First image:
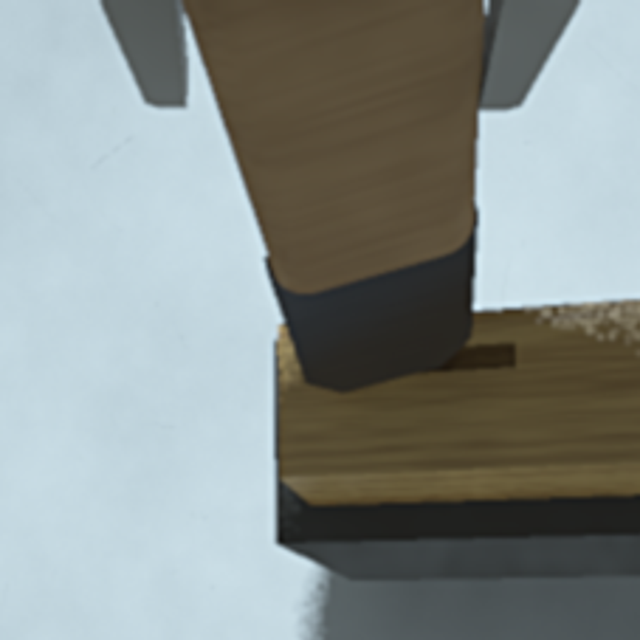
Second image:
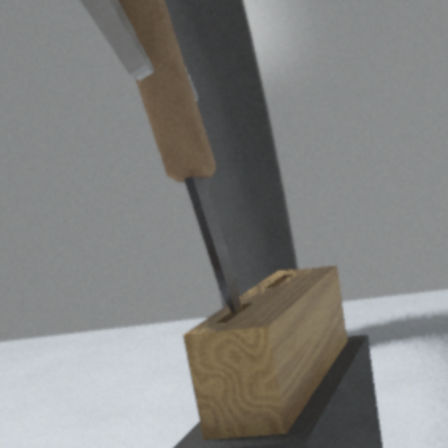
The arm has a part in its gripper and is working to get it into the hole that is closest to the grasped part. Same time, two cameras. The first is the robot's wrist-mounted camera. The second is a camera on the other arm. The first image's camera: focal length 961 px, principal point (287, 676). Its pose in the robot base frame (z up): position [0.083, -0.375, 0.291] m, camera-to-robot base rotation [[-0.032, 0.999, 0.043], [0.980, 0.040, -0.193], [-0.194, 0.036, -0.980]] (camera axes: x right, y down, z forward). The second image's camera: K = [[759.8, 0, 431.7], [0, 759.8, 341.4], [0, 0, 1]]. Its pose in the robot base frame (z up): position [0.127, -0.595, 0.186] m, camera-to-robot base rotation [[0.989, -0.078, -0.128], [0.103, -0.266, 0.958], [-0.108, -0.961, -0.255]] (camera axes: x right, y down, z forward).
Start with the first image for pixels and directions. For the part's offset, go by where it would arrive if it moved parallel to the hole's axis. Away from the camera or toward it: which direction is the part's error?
Toward the camera.
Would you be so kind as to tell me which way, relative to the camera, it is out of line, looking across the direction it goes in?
Toward the camera
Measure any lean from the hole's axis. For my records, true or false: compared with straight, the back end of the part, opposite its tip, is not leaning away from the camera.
False
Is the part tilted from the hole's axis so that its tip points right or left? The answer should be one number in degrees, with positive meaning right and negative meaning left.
-4
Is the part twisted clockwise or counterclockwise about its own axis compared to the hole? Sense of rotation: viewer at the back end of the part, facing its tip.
counterclockwise
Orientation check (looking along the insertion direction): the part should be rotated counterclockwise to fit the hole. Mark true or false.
False
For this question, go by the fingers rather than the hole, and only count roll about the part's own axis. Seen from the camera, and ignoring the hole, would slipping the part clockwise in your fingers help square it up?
Yes
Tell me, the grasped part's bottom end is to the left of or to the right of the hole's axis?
left
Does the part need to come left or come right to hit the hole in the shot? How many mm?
Right, 6 mm
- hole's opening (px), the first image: (429, 360)
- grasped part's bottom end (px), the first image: (389, 377)
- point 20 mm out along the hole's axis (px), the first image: (421, 315)
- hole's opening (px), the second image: (234, 312)
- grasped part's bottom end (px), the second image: (236, 309)
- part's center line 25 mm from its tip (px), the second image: (209, 224)
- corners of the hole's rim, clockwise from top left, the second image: (214, 323), (242, 303), (253, 302), (227, 322)
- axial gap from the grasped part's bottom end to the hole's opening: 2 mm
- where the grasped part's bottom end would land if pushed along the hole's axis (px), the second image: (237, 316)
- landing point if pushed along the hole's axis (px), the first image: (390, 380)
